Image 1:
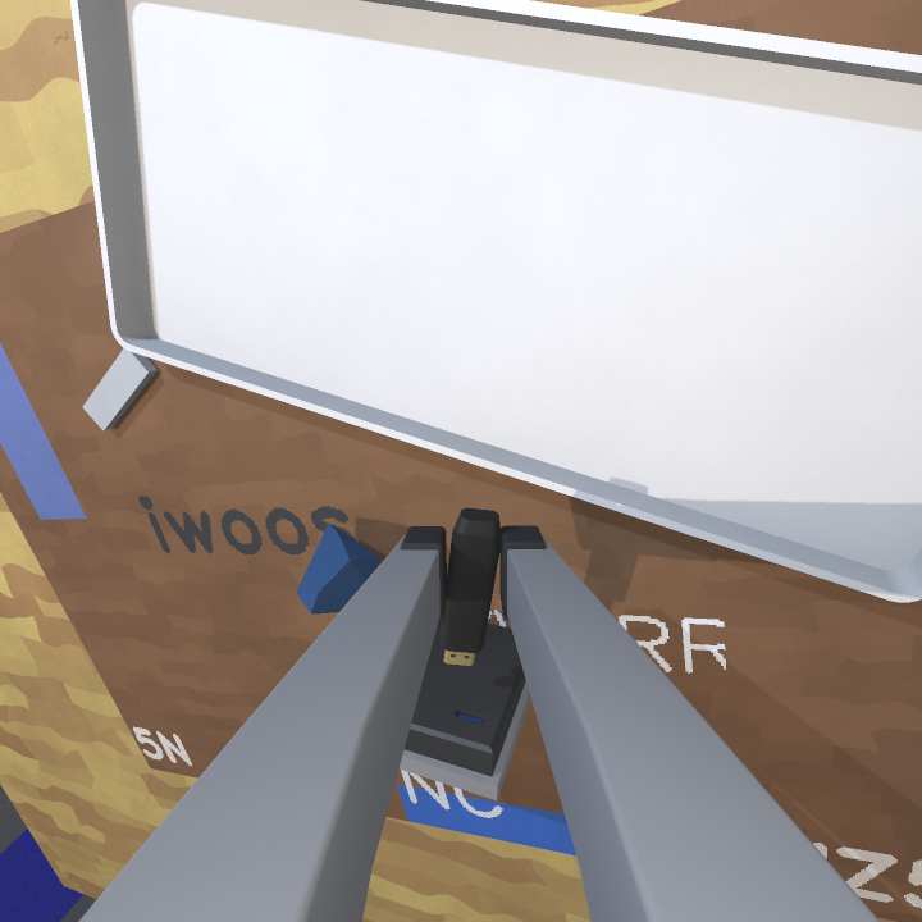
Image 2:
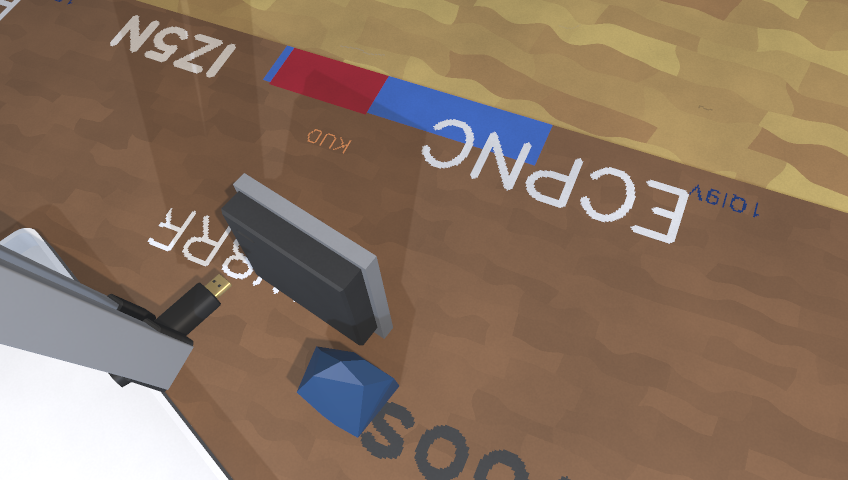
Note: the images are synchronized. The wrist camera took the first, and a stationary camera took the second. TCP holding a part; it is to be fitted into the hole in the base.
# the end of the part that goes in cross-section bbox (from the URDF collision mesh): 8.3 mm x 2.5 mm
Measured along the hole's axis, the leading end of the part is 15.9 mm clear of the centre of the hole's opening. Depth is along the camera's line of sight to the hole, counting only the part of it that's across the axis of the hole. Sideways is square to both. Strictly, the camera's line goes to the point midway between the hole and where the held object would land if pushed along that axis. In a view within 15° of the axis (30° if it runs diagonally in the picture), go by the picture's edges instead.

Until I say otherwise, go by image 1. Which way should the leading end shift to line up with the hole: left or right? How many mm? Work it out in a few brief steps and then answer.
Leading end at [458, 662], hole at [469, 716]
Gap along the axis ≈ 15.9 mm
Pushed straight in, it lands at [459, 704]
Its miss has a component of 10.7 px left
Scale that way ≈ 3.52 px/mm
Offset = 10.7 / 3.52 = 3.0 mm
So: Right, 3.0 mm
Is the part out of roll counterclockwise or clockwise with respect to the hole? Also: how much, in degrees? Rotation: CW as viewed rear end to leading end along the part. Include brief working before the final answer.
Across its leading end, its midline runs from [443, 660] to [473, 663]
Matched to the hole, that would run from [444, 657] to [472, 667]
So it's rolled about 19° counterclockwise
So: Counterclockwise, 19 degrees
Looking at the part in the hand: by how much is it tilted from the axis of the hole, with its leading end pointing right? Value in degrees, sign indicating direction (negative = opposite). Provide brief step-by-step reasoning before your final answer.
Leading end at [458, 662]
30 mm back along its center line: [471, 574]
If it were straight, that would be at [457, 571]
The difference has a component of 13.6 px right
At about 3.96 px/mm, that's 13.6 / 3.96 = 3.4 mm
Its rear end leans asin(3.4 / 30) = 7° that way, so its leading end points left
So: -7
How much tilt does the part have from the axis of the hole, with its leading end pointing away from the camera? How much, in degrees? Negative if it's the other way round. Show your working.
If it were straight, the part would be seen about 47° from end-on
It's seen about 45° from end-on
Its rear end leans 47 - 45 = 2° towards the camera, so its leading end points away from the camera
So: 2
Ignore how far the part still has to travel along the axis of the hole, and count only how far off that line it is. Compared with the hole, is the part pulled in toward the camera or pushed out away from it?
Pushed out
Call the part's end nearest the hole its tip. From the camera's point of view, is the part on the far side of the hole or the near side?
The far side
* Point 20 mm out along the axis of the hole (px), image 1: [469, 662]
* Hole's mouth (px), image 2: [245, 236]
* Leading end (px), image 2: [225, 279]
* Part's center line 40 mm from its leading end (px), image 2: [132, 361]
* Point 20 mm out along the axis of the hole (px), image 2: [205, 277]
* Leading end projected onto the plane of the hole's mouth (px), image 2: [256, 246]
